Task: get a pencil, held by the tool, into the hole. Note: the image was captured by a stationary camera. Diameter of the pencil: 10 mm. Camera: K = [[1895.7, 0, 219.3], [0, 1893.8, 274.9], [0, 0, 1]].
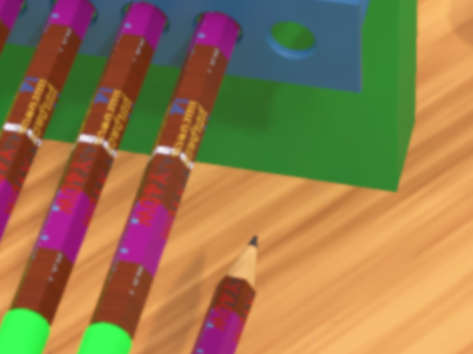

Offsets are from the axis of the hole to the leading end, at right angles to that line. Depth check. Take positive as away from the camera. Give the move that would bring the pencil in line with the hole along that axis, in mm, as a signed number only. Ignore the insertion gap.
-53.8
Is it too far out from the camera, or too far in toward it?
Too far out from the camera, 53.8 mm.
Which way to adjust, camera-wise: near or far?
Near.
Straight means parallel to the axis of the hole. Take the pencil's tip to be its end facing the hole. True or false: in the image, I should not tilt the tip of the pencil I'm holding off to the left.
False
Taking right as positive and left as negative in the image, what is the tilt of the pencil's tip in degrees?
2.4°
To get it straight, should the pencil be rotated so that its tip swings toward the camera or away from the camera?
Toward the camera
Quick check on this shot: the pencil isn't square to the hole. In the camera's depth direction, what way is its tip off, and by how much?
Away from the camera, 4.2°
